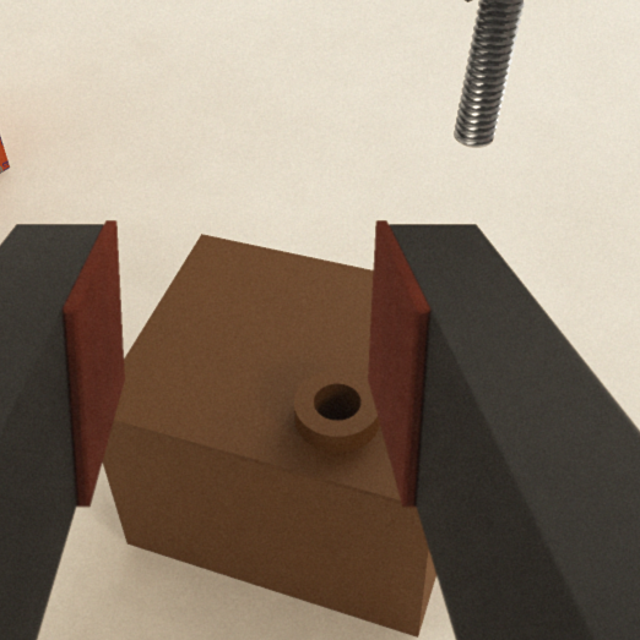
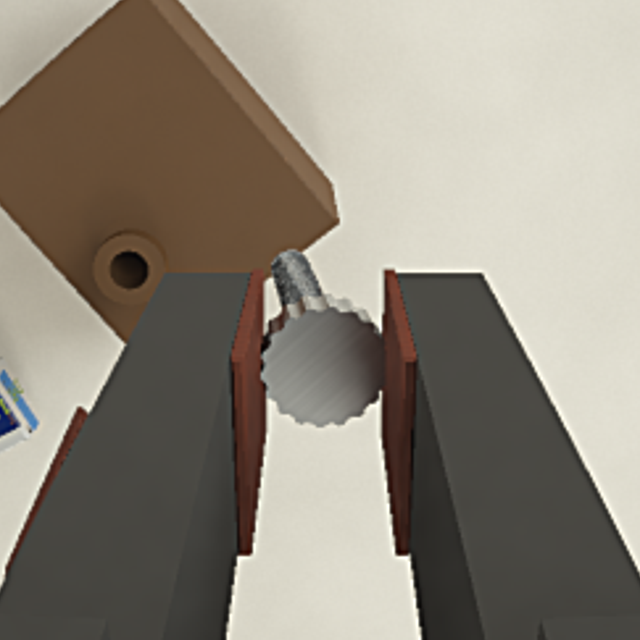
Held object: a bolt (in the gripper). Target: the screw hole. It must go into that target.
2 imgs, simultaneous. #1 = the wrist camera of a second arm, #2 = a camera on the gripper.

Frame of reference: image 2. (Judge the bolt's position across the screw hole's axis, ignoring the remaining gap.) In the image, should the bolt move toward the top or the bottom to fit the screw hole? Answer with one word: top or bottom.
bottom
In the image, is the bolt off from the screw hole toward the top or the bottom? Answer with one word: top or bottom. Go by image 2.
top
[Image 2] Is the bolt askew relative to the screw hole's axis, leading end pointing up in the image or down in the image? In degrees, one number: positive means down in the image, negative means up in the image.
-1
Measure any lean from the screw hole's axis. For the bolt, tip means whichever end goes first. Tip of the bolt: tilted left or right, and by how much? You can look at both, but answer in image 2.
Left by 6°
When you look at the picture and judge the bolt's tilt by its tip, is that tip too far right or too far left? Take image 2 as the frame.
The tip is too far left.
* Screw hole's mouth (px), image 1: (337, 401)
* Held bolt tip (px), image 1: (473, 137)
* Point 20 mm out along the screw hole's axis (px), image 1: (336, 311)
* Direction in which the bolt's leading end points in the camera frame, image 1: [-0.02, 0.71, 0.70]
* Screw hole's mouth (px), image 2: (129, 270)
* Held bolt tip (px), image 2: (290, 268)
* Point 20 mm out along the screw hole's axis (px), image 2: (110, 303)
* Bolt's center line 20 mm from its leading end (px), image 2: (305, 311)
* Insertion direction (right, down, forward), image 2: [-0.03, -0.37, 0.93]
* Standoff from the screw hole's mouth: 31.9 mm
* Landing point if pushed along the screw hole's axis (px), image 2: (291, 220)
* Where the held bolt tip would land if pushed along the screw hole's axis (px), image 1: (455, 293)
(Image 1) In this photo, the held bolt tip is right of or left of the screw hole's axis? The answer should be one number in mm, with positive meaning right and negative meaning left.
17.8
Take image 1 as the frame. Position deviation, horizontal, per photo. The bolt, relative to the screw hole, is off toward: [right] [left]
Right
